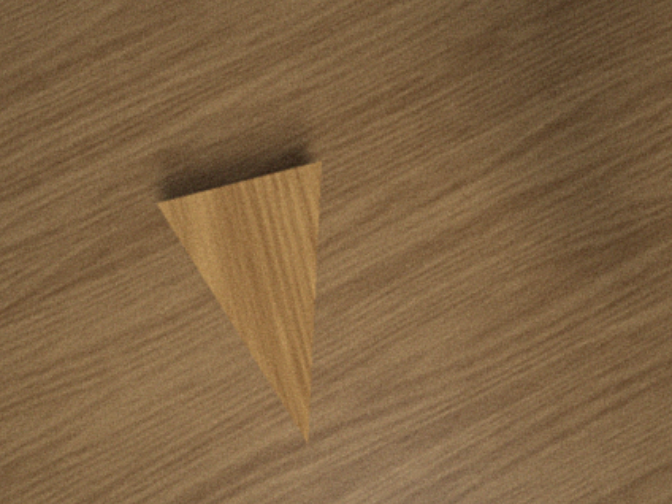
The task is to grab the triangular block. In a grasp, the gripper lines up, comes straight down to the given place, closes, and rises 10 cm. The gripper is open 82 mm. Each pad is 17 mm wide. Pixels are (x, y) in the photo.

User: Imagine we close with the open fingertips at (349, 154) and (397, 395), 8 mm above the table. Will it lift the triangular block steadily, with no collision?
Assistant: No
